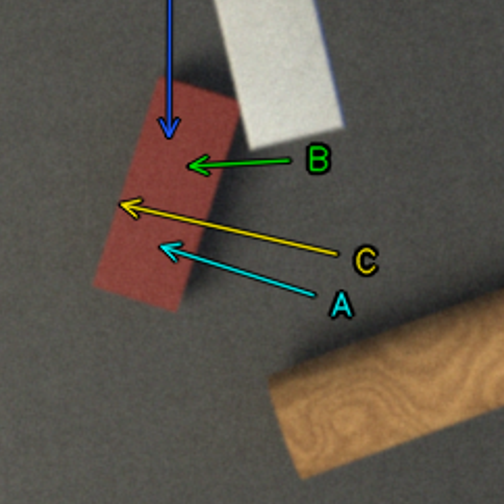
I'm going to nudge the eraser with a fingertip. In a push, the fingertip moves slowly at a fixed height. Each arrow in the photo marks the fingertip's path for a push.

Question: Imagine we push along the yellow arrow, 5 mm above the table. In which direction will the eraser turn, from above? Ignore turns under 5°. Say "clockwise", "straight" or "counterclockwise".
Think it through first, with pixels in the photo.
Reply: The push goes from [336, 254] to [122, 204].
In the photo, it goes mostly left.
The center of mass is at [169, 191].
The push's line passes below the center of mass.
Pushing left, below the center of mass, turns it clockwise.
Answer: clockwise
